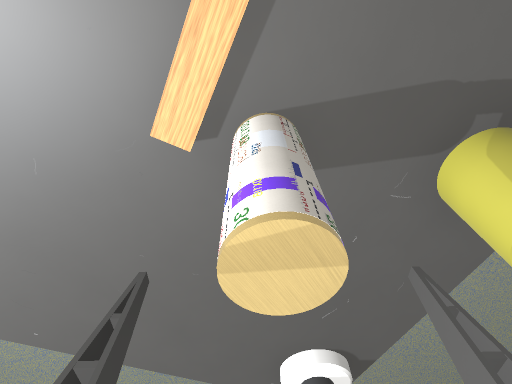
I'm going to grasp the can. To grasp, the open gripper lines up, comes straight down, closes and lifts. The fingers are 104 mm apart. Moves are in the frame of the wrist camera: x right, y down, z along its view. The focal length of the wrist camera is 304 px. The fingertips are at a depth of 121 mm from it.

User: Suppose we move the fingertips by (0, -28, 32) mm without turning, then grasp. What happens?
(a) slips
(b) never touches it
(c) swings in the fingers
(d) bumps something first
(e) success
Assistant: e

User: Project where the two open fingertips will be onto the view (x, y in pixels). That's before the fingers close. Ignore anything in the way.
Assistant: (171, 203) and (377, 200)

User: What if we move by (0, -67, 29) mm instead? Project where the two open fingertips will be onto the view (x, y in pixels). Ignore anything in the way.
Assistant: (169, 124) and (380, 121)

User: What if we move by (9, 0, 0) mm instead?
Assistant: (171, 276) and (432, 271)

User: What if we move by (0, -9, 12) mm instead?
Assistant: (158, 248) and (395, 243)

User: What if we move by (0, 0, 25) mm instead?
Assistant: (166, 262) and (383, 258)

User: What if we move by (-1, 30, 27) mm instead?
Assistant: (165, 322) and (380, 318)

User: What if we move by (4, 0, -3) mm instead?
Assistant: (155, 278) and (422, 273)

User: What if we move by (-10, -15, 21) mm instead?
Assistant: (141, 232) and (364, 227)

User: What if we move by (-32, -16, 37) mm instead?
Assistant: (111, 226) and (312, 222)
